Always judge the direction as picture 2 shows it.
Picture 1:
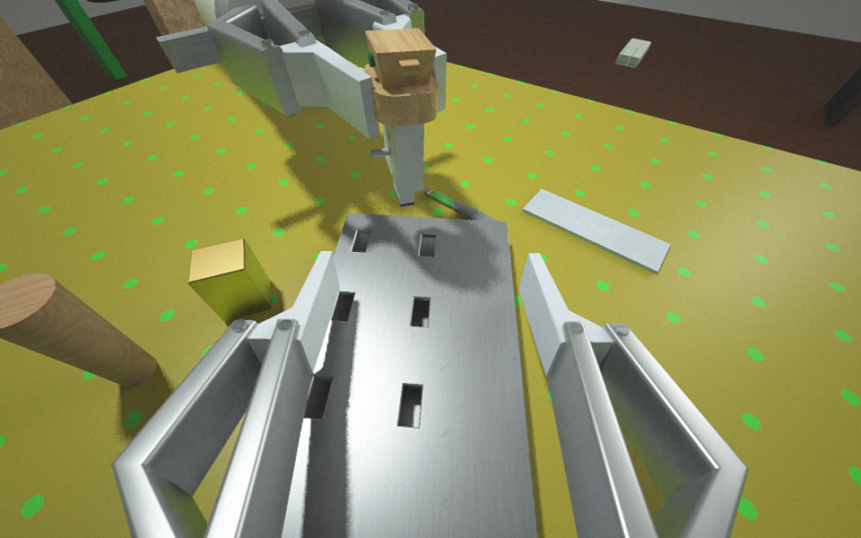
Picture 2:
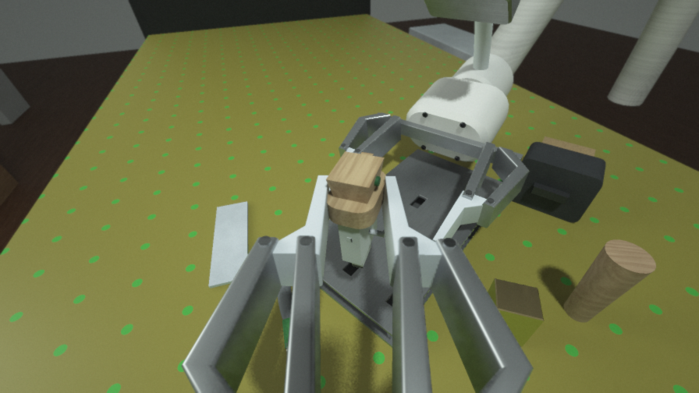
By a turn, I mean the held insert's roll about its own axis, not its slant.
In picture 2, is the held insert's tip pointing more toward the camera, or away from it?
away
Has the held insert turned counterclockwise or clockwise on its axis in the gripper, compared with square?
clockwise
